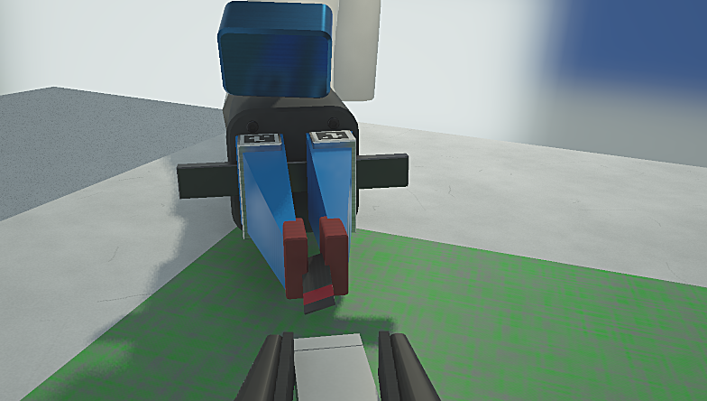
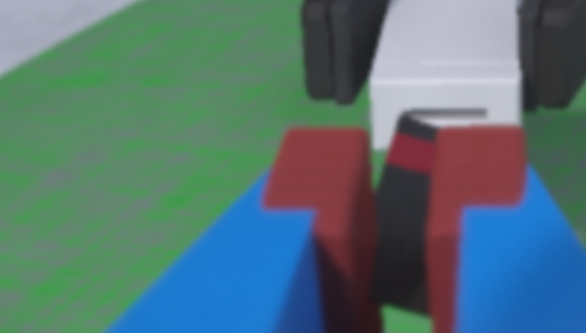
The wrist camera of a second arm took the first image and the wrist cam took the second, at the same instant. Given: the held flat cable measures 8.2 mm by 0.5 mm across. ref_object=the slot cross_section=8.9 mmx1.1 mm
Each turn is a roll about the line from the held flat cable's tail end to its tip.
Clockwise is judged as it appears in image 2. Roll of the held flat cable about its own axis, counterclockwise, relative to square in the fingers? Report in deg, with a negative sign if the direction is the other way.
-17.7
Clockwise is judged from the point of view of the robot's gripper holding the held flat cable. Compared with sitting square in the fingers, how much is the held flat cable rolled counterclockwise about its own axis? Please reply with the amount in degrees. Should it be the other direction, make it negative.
-17.7
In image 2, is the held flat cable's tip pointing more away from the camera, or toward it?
away
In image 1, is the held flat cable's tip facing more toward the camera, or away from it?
toward
